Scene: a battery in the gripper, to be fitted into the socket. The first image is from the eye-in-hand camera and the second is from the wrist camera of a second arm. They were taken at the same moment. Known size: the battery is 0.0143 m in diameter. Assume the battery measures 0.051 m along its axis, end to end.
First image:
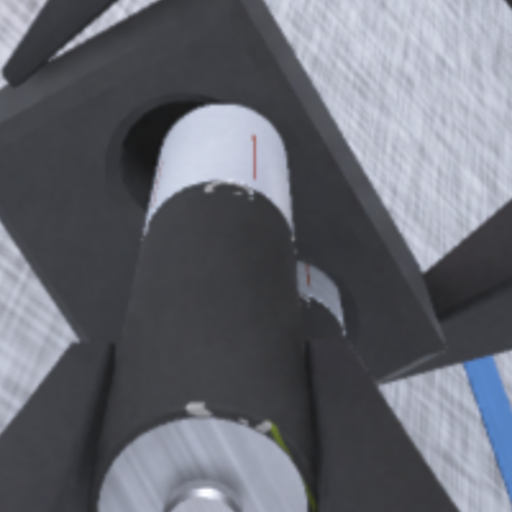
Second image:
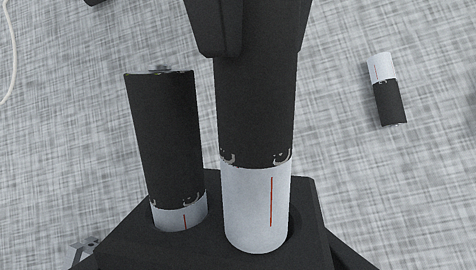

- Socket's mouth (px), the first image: (184, 168)
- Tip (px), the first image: (223, 162)
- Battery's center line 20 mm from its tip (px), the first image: (217, 255)
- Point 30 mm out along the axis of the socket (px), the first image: (160, 327)
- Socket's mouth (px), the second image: (264, 216)
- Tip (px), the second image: (255, 227)
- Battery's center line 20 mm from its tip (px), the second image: (255, 148)
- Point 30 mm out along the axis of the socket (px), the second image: (265, 95)
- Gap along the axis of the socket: 0.000 m
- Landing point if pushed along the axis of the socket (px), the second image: (255, 228)
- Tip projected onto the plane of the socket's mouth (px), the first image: (223, 162)
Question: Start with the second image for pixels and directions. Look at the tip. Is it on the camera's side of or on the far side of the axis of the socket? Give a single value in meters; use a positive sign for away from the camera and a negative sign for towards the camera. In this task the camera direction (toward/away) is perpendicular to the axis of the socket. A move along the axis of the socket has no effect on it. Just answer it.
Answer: -0.004
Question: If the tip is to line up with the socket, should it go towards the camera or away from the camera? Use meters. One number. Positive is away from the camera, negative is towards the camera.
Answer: +0.004
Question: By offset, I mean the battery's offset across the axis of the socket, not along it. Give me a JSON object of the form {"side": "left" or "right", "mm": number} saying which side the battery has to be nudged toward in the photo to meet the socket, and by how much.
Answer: {"side": "right", "mm": 2}
